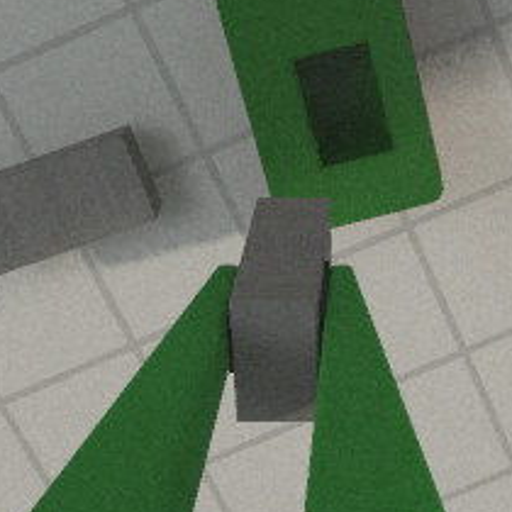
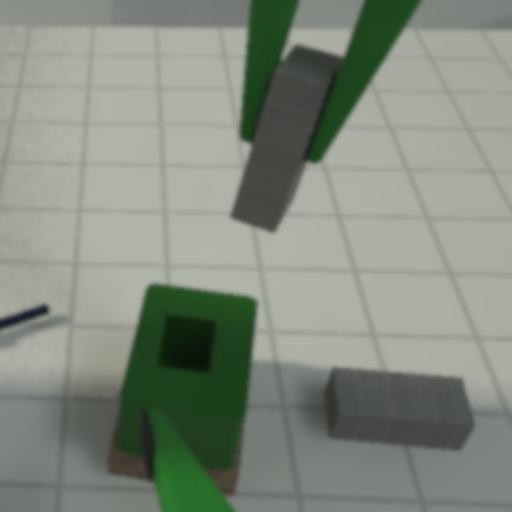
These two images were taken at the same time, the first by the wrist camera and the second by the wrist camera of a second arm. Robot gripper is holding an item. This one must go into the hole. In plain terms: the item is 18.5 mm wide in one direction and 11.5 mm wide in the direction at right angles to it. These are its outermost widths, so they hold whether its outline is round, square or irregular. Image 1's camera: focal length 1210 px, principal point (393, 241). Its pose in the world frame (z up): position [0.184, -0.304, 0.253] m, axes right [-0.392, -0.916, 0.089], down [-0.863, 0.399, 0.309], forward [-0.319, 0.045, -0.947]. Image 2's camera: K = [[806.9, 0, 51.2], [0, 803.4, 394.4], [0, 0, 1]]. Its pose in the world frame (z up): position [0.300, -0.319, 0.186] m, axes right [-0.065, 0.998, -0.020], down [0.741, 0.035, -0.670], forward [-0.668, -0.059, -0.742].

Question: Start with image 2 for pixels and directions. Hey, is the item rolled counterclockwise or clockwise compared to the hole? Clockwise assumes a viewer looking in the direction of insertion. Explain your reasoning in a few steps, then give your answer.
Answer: Across its leading end, its midline runs from (240, 202) to (283, 217)
Matched to the hole, that would run from (239, 204) to (284, 214)
So it's rolled about 13° clockwise
Final answer: Clockwise
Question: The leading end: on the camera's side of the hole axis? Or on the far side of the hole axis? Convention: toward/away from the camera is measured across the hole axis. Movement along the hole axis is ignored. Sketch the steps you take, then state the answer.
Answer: Image 2: leading end at (261, 209), hole at (186, 340)
Image 1: leading end at (296, 249), hole at (345, 106)
Let g be the gap along the axis, d the offset away from image 2's camera, and s the offset to the right in image 2
s ≈ 13.2 mm
In image 2 it looks 35.0 mm out along the axis: 0.72 g + 0.69 d - 0.03 s = 35.0
In image 1 it looks 20.4 mm out along the axis: 0.21 g + 0.98 d - 0.01 s = 20.4
Solving: g = 36.6 mm, d = 13.1 mm
Final answer: Far side
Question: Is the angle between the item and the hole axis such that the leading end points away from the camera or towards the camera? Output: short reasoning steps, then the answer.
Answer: Leading end at (261, 209)
30 mm back along its center line: (300, 94)
If it were straight, that would be at (285, 97)
The difference has a component of 5.3 px away from the camera
At about 2.16 px/mm, that's 5.3 / 2.16 = 2.5 mm
Its tail end leans asin(2.5 / 30) = 5° that way, so its leading end points towards the camera
Final answer: Towards
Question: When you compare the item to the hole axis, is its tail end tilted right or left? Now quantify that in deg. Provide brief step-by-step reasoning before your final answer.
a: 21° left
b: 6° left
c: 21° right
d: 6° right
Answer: Leading end at (261, 209)
30 mm back along its center line: (300, 94)
If it were straight, that would be at (285, 97)
The difference has a component of 15.0 px right
At about 4.59 px/mm, that's 15.0 / 4.59 = 3.3 mm
Its tail end leans asin(3.3 / 30) = 6° that way, so its leading end points left
Final answer: d
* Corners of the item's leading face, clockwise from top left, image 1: (257, 196), (330, 196), (332, 300), (263, 300)
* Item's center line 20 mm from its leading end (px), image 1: (286, 305)
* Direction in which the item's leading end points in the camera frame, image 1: [0.00, -0.41, 0.91]
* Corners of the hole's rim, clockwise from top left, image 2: (166, 311), (216, 319), (208, 371), (155, 363)
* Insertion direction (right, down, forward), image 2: [0.02, 0.67, 0.74]
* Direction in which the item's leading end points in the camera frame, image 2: [-0.11, 0.70, 0.70]
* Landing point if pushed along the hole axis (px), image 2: (239, 316)
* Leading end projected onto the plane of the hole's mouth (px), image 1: (293, 189)
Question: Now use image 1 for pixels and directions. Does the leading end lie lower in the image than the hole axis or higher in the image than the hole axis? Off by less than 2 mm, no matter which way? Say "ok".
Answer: Lower
